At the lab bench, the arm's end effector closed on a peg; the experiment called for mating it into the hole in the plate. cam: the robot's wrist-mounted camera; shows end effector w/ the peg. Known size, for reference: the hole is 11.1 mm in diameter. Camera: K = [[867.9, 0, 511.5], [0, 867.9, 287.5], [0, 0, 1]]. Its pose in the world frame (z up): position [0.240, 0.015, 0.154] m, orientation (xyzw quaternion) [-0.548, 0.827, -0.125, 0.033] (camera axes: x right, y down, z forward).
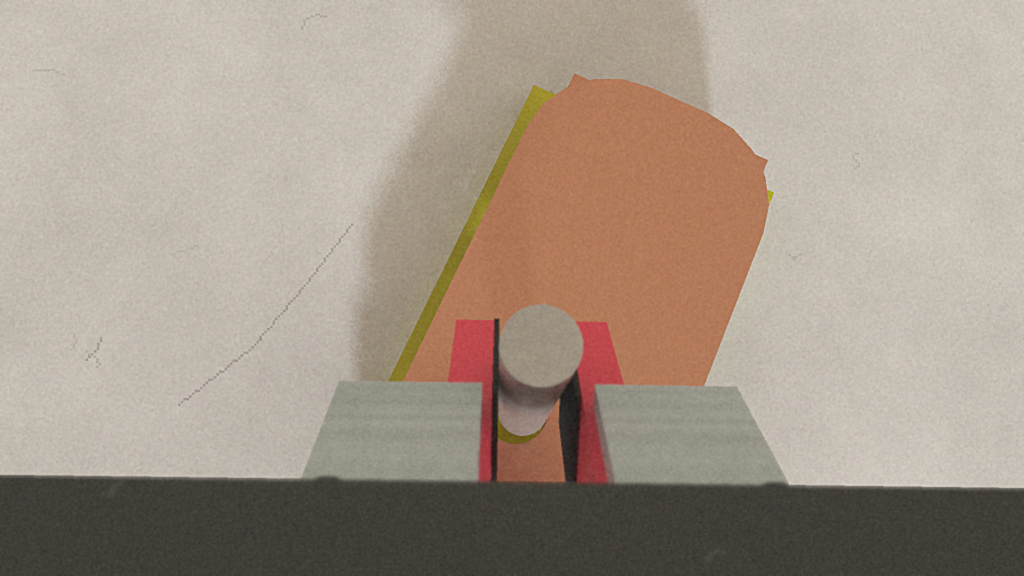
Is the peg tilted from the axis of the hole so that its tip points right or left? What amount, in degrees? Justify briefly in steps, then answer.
Tip at (522, 410)
50 mm back along its center line: (535, 364)
If it were straight, that would be at (564, 363)
The difference has a component of 28.2 px left
At about 8.77 px/mm, that's 28.2 / 8.77 = 3.2 mm
Its back end leans asin(3.2 / 50) = 4° that way, so its tip points right
=> 4° right
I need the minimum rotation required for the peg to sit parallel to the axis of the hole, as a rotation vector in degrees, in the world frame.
[3, -1, 0]
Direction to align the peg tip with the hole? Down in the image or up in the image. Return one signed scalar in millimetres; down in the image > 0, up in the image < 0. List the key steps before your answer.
Tip at (522, 410), hole at (515, 411)
Gap along the axis ≈ 3.7 mm
Pushed straight in, it lands at (520, 413)
Its miss has a component of 1.5 px down in the image
Scale that way ≈ 5.8 px/mm
Offset = 1.5 / 5.8 = 0.3 mm
=> -0.3
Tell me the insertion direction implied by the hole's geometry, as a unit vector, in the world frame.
[0.00, 0.00, -1.00]
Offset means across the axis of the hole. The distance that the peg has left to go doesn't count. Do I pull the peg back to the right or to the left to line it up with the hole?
left
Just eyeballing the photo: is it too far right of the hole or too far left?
It's too far right.
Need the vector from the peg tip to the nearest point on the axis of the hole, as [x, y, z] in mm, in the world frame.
[0.6, 0.7, 0.0]
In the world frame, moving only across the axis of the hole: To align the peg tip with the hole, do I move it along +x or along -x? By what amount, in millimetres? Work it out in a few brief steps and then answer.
Move right ≈ -0.8 mm, along [-0.40, -0.92, 0.00]
Move down in the image ≈ -0.3 mm, along [-0.92, 0.40, 0.00]
x: -0.8 × -0.4 + -0.3 × -0.92 = 0.6 mm
=> 0.6 mm +x
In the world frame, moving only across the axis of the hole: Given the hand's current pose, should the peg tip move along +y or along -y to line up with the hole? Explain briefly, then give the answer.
Move right ≈ -0.8 mm, along [-0.40, -0.92, 0.00]
Move down in the image ≈ -0.3 mm, along [-0.92, 0.40, 0.00]
y: -0.8 × -0.92 + -0.3 × 0.4 = 0.6 mm
=> +y
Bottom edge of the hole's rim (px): (515, 443)
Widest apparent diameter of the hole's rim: 64 px
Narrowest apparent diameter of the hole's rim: 63 px
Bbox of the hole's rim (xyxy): [483, 379, 547, 443]
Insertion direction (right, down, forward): [-0.08, 0.24, 0.97]
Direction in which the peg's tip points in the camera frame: [-0.02, 0.24, 0.97]
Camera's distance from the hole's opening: 15.2 cm
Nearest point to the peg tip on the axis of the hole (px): (517, 409)
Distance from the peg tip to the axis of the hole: 0.9 mm
